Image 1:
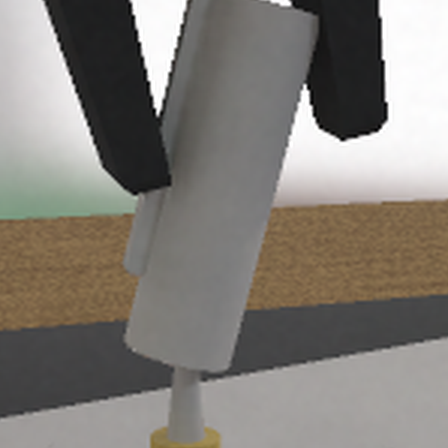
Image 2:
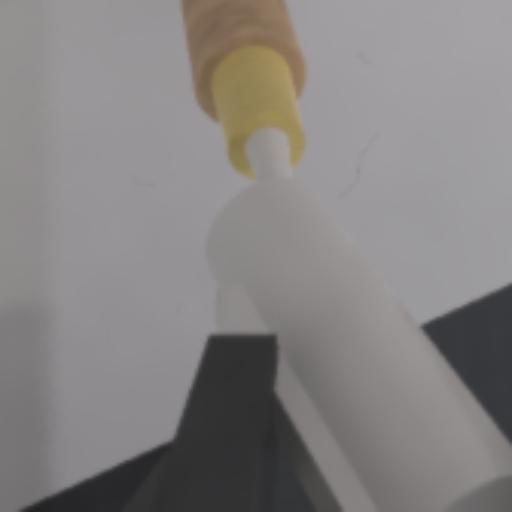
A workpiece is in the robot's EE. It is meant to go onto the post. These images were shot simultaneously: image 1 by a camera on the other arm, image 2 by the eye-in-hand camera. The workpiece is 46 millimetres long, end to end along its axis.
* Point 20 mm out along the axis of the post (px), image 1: [187, 215]
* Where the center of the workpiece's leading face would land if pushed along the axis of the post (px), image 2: [262, 220]
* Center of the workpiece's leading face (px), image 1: [176, 354]
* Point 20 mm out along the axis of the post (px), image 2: [308, 318]
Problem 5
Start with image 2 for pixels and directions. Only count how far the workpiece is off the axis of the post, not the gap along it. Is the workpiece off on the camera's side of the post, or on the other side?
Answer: the other side
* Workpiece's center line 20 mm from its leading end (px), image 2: [340, 346]
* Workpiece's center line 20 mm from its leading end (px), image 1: [214, 206]
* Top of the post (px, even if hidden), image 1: [186, 364]
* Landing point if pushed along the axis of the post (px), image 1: [176, 371]
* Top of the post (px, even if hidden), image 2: [279, 196]
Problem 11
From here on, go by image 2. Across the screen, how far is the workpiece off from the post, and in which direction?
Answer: 2.4 mm to the left
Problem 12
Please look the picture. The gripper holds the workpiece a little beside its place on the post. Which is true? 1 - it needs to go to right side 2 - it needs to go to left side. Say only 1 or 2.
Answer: 1
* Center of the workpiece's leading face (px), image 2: [264, 232]
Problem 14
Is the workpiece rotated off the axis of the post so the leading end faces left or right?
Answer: Left
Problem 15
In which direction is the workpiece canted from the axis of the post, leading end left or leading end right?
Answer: Left
